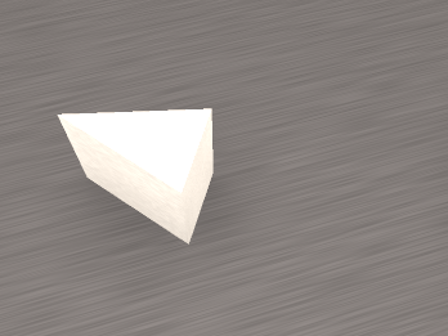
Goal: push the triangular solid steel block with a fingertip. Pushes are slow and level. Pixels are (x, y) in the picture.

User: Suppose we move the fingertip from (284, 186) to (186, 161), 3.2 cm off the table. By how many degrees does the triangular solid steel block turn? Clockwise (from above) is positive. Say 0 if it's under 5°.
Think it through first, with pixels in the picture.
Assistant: In the picture, it goes mostly left.
The center of mass is at (156, 170). Projected to the push's height, it's at (153, 154).
The push's line passes through the center of mass.
Pushing left, through the center of mass, slides it with almost no turn.
Answer: 0
